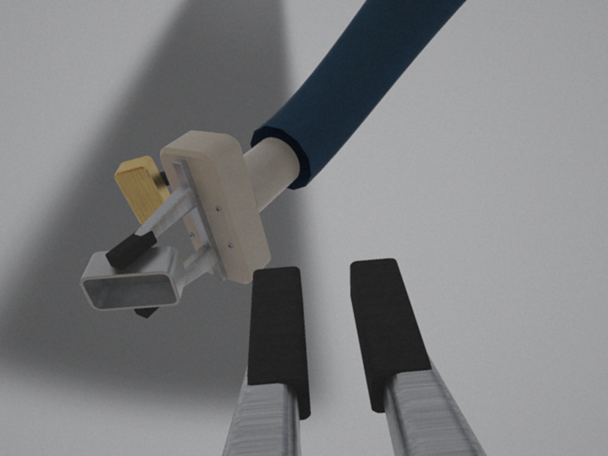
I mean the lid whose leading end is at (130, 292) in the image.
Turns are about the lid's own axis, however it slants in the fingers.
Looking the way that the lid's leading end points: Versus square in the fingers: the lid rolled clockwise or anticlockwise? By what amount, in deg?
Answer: anticlockwise, 6°
